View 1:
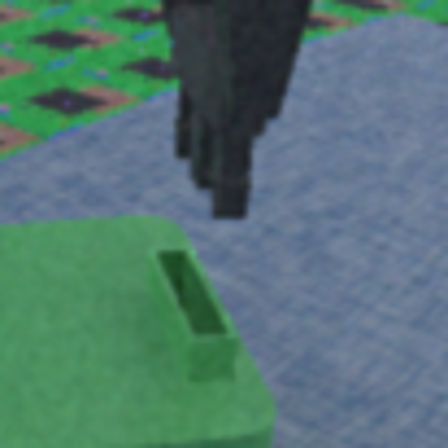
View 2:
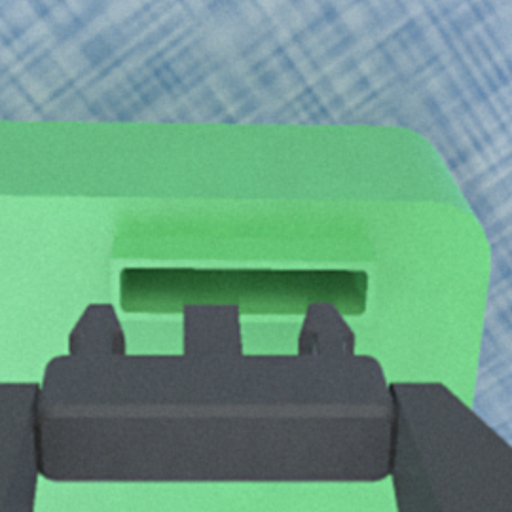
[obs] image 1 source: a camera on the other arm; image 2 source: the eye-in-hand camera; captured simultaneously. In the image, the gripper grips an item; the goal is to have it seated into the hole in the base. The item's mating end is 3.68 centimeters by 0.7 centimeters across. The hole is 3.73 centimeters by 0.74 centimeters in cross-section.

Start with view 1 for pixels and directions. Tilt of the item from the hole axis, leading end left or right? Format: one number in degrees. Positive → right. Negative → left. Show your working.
Leading end at (208, 184)
20 mm back along its center line: (215, 96)
If it were straight, that would be at (215, 96)
The difference has a component of 0.0 px right
At about 4.94 px/mm, that's 0.0 / 4.94 = 0.0 mm
Its tail end leans asin(0.0 / 20) = 0° that way
Answer: 0
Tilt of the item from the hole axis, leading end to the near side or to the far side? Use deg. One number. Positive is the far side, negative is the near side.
0
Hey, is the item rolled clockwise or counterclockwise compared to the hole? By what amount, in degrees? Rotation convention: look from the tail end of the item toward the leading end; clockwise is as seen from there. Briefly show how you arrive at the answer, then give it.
Across its leading end, its midline runs from (192, 185) to (224, 183)
Matched to the hole, that would run from (192, 185) to (224, 184)
So it's rolled about 1° counterclockwise
Answer: 1 degree counterclockwise
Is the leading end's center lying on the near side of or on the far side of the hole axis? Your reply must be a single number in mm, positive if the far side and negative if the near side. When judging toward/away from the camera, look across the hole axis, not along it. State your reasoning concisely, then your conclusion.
View 1: leading end at (208, 184), hole at (190, 290)
View 2: leading end at (210, 326), hole at (243, 291)
Let g be the gap along the axis, d the offset away from view 1's camera, and s the offset to the right in view 1
s ≈ 2.3 mm
In view 1 it looks 22.6 mm out along the axis: 0.87 g + 0.49 d = 22.6
In view 2 it looks -4.9 mm across the axis (right is positive): -0.91 d + 0.41 s = -4.9
Solving: g = 22.4 mm, d = 6.4 mm
Answer: 6.4
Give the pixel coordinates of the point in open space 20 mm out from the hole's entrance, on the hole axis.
(196, 207)
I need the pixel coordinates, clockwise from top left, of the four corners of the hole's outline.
(154, 251), (185, 249), (230, 334), (195, 337)
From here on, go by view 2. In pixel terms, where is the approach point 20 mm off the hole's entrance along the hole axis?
(249, 346)
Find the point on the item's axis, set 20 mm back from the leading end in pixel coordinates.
(213, 393)
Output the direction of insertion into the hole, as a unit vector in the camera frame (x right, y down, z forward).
[0.00, -0.48, 0.88]
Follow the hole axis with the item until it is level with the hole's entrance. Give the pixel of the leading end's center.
(207, 266)
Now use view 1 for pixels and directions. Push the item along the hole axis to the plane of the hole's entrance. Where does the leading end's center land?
(201, 277)
